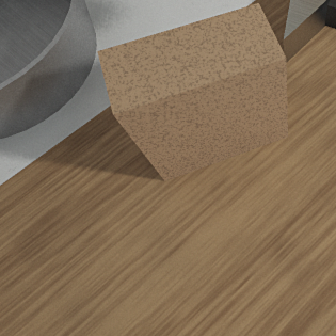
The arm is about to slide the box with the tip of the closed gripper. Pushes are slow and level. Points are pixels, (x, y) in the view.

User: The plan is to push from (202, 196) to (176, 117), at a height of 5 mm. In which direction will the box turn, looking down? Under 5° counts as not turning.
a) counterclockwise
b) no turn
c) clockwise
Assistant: c
